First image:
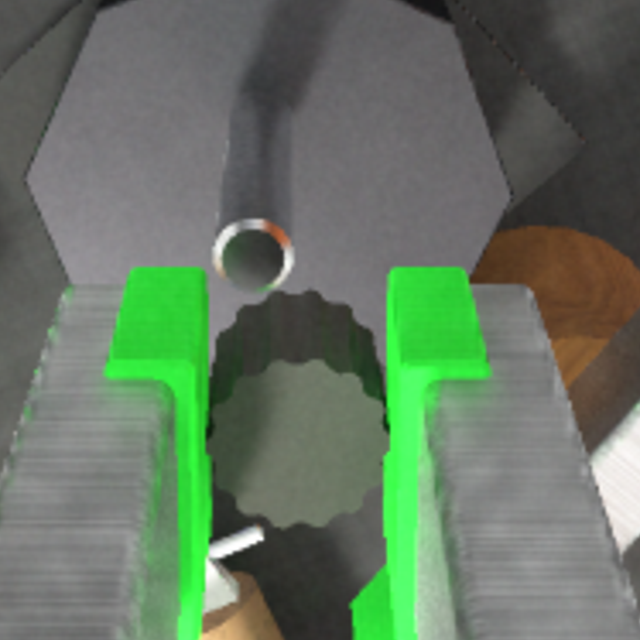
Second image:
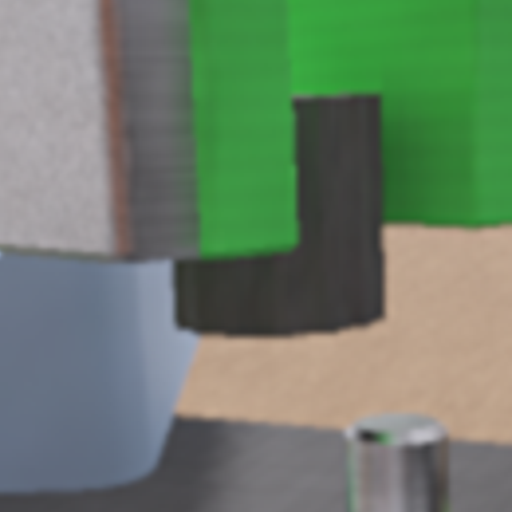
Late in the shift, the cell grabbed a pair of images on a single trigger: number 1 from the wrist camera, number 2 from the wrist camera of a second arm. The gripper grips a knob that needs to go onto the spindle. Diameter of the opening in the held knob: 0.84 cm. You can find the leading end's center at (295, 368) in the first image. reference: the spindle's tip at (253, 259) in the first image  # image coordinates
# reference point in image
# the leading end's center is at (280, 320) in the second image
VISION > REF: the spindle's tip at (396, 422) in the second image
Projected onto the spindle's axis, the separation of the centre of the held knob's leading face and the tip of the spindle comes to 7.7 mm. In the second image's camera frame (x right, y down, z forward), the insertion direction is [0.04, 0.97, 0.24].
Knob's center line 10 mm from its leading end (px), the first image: (297, 411)
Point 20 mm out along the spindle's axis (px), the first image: (248, 338)
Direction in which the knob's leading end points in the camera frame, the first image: [-0.02, -0.28, 0.96]
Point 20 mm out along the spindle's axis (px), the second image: (390, 157)
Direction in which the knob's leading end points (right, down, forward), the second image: [0.04, 0.97, 0.26]
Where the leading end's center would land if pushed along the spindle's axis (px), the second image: (284, 416)
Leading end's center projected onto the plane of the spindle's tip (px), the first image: (295, 336)

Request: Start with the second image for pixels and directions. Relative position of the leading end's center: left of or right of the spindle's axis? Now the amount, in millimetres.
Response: 8.8 mm left

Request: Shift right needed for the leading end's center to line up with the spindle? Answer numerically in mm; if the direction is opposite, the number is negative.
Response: 8.8

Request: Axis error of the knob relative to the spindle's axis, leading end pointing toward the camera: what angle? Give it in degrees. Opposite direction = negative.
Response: -1

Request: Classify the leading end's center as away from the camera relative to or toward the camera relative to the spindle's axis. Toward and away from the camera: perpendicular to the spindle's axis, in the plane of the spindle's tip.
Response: Away

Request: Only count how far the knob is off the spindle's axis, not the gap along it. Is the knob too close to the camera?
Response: No.

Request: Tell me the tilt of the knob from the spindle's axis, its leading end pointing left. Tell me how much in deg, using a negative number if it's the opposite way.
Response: 0

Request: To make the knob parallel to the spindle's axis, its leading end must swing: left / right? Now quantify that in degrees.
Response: 0 degrees
